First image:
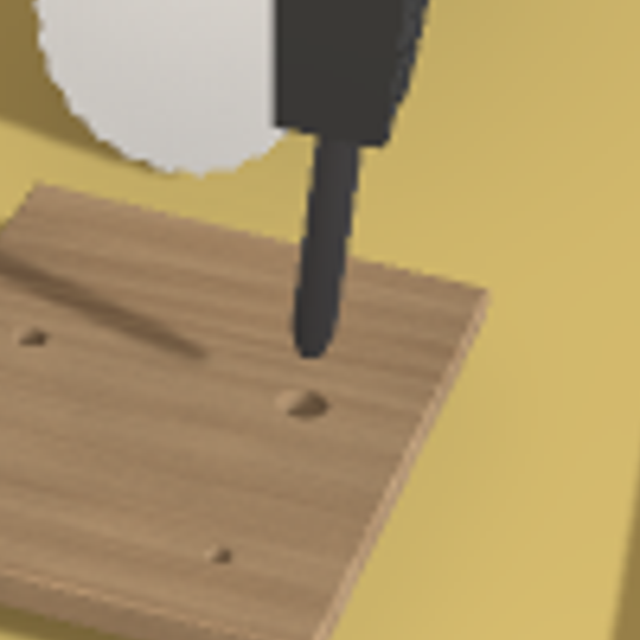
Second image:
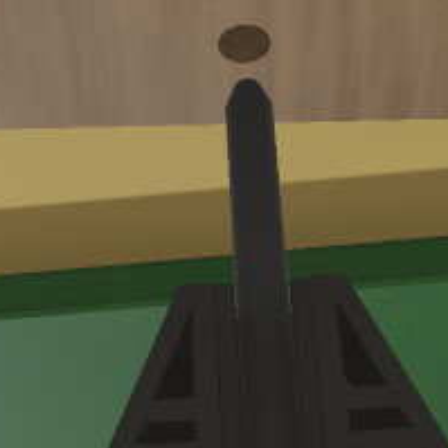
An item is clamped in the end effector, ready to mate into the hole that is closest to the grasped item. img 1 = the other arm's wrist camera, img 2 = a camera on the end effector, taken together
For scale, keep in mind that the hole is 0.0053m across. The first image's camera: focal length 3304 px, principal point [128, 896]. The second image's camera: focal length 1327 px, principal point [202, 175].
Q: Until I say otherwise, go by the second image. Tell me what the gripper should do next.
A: It's lined up and straight, so guide it straight in.
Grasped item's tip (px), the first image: [310, 352]
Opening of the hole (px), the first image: [302, 404]
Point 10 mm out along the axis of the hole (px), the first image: [315, 317]
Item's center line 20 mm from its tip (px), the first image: [335, 170]
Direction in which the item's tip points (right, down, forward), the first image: [-0.08, 0.76, 0.65]
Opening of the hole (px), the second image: [244, 44]
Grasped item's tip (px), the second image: [247, 87]
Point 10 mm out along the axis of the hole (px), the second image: [249, 118]
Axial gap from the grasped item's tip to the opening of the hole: 6.0 mm
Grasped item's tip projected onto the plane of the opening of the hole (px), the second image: [244, 44]
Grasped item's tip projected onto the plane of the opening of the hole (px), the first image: [302, 404]
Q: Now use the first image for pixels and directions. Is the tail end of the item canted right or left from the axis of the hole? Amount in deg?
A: 0 deg
